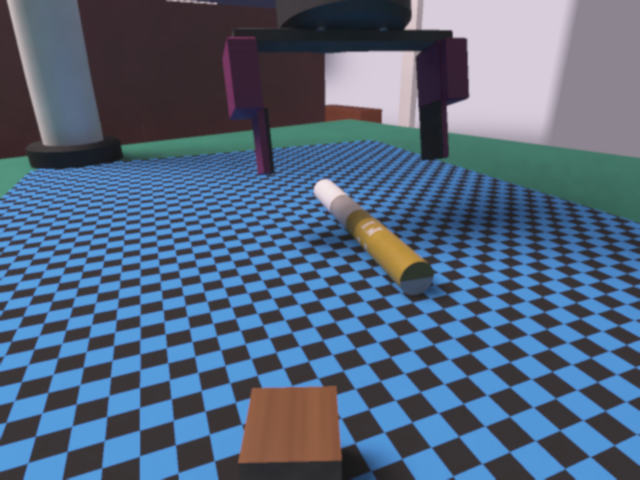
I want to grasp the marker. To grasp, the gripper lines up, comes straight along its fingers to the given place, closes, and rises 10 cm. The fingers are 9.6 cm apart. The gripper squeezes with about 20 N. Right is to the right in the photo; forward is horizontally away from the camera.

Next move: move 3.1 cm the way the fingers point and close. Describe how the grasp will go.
It's held firmly, and lifts cleanly.
